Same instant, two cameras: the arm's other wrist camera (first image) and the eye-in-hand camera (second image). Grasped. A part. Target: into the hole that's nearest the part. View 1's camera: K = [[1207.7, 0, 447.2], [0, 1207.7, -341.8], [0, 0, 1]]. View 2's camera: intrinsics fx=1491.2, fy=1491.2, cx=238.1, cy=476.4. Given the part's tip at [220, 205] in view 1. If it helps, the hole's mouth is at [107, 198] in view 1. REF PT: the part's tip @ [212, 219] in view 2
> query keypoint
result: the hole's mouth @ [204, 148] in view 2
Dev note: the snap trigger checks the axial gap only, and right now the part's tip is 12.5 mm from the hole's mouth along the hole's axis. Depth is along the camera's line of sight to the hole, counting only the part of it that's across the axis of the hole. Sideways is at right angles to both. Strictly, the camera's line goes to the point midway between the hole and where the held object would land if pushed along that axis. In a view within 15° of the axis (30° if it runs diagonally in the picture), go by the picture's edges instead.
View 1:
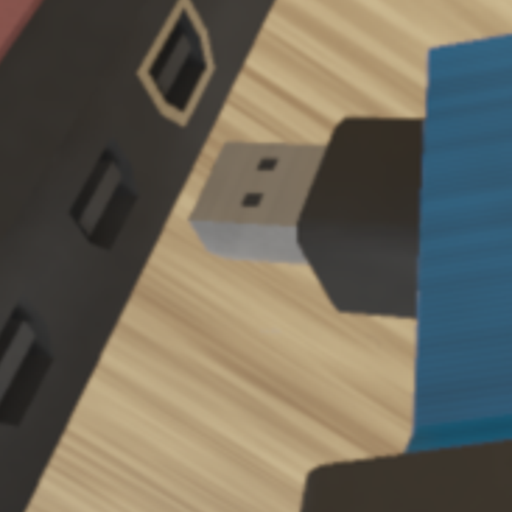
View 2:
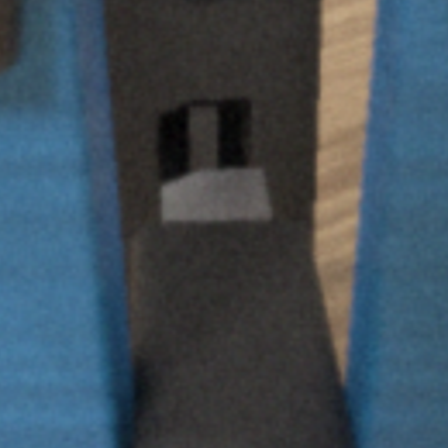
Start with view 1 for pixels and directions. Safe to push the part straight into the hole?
Yes. It's lined up and straight, so push it straight in.
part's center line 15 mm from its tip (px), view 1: [368, 213]
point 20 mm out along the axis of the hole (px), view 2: [217, 269]
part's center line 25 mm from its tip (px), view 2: [233, 409]
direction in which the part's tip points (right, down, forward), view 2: [-0.06, -0.60, 0.80]
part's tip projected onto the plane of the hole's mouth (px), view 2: [204, 147]
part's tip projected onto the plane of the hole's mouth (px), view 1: [107, 199]
